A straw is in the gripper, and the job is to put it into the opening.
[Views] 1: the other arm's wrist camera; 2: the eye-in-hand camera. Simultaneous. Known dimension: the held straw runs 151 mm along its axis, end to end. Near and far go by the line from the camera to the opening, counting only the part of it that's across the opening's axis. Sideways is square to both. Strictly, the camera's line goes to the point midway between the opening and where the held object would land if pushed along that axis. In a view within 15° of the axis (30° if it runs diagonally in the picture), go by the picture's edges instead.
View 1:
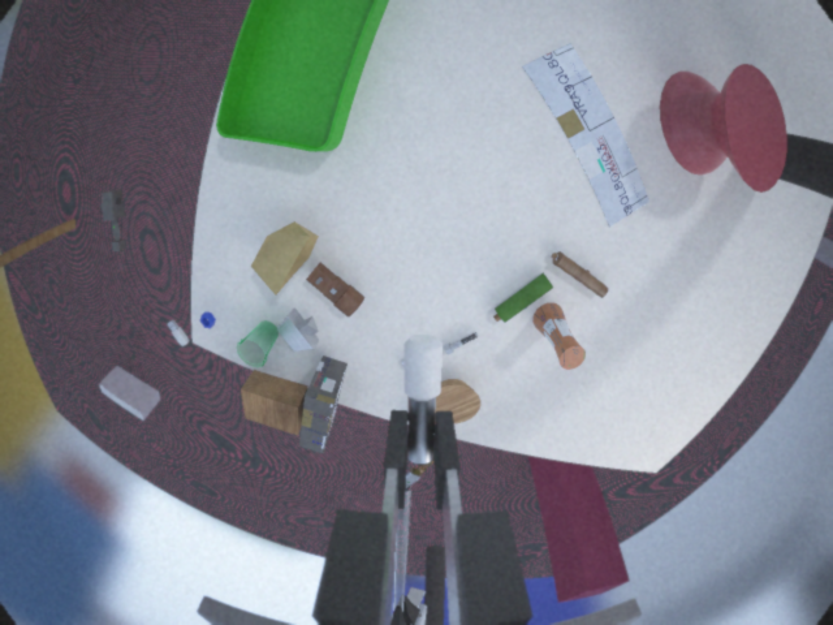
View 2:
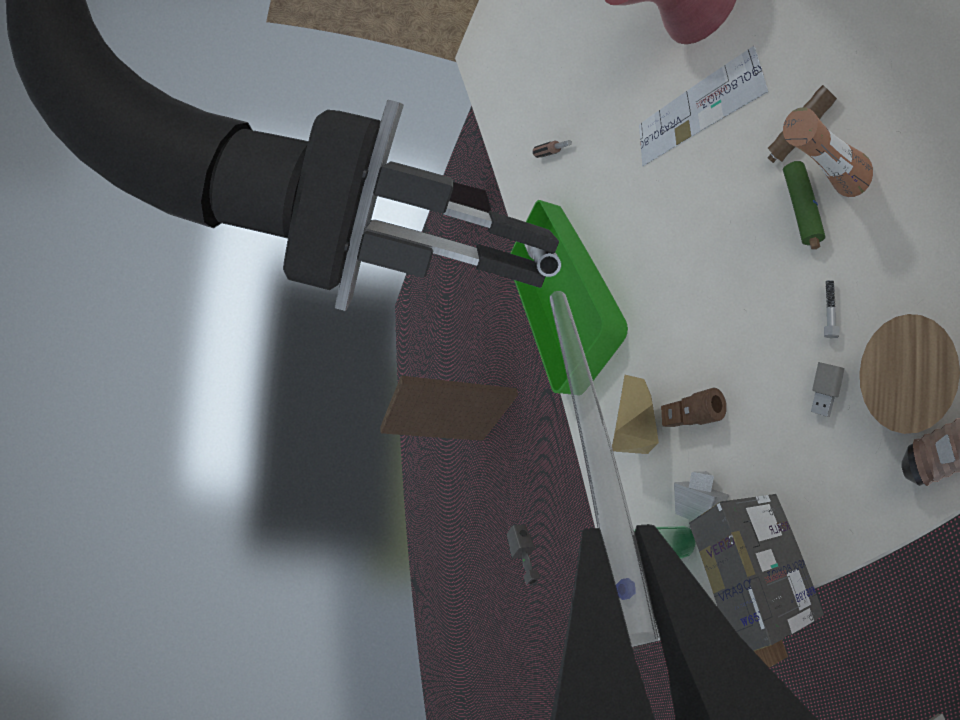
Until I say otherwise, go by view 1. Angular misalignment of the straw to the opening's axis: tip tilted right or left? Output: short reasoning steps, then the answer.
Tip at (404, 487)
50 mm back along its center line: (401, 545)
If it were straight, that would be at (404, 543)
The difference has a component of 3.2 px left
At about 1.74 px/mm, that's 3.2 / 1.74 = 1.8 mm
Its tail end leans asin(1.8 / 50) = 2° that way, so its tip points right
=> right
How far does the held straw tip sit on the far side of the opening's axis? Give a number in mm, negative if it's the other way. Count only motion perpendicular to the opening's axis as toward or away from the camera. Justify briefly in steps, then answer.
View 1: tip at (404, 487), opening at (420, 455)
View 2: tip at (558, 298), opening at (549, 265)
Let g be the gap along the axis, d the offset away from view 1's camera, and s the offset to the right in view 1
s ≈ -7.2 mm
In view 1 it looks 16.4 mm out along the axis: 0.78 g - 0.63 d - 0.02 s = 16.4
In view 2 it looks 14.5 mm out along the axis: 0.31 g + 0.7 d - 0.65 s = 14.5
Solving: g = 23.7 mm, d = 3.5 mm
=> 3.5
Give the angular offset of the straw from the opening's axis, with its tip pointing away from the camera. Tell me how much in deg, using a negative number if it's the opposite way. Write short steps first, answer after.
Tip at (404, 487)
50 mm back along its center line: (401, 545)
If it were straight, that would be at (404, 543)
The difference has a component of 2.5 px towards the camera
At about 1.3 px/mm, that's 2.5 / 1.3 = 1.9 mm
Its tail end leans asin(1.9 / 50) = 2° that way, so its tip points away from the camera
=> 2
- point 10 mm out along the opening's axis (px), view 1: (419, 472)
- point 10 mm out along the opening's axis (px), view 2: (552, 271)
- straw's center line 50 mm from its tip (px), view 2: (573, 353)
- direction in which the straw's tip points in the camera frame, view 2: [0.05, -0.48, 0.88]
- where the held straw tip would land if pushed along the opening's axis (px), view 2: (550, 281)
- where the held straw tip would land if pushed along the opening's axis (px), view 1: (404, 450)
